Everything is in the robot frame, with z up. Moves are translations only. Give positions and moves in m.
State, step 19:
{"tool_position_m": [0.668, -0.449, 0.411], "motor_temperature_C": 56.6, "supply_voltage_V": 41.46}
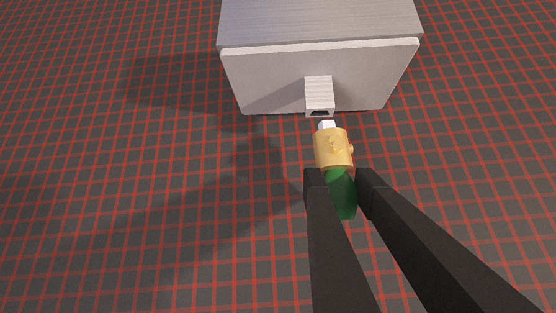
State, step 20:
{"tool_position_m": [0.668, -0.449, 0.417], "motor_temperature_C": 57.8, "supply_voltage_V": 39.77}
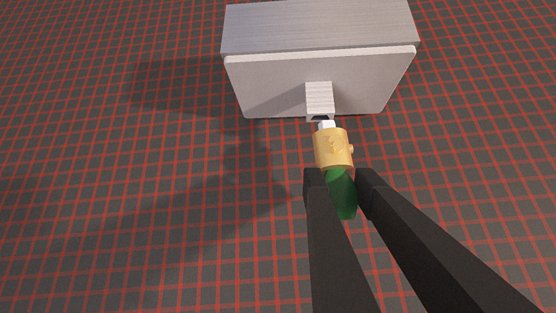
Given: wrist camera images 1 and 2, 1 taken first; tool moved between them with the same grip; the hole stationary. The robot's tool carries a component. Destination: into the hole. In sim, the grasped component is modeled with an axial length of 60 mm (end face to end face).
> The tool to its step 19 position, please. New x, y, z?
[0.668, -0.449, 0.411]

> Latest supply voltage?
39.77 V

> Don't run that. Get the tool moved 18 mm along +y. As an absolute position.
[0.668, -0.431, 0.417]
